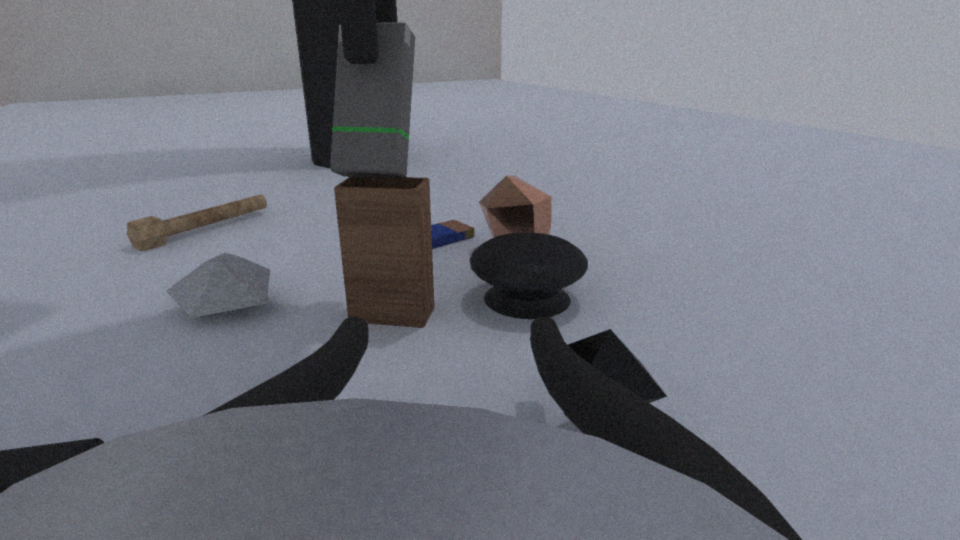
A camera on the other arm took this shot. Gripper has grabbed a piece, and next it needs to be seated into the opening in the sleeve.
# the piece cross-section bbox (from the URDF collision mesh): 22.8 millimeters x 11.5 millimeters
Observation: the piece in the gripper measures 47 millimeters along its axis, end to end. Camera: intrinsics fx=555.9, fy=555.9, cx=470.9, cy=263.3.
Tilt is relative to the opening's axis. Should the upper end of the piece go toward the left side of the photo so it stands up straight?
Yes
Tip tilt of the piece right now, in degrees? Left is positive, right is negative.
+8°
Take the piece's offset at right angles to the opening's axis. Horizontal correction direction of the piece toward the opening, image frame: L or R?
R
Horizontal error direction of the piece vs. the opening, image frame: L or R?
L
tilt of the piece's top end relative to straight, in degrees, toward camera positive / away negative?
-22°
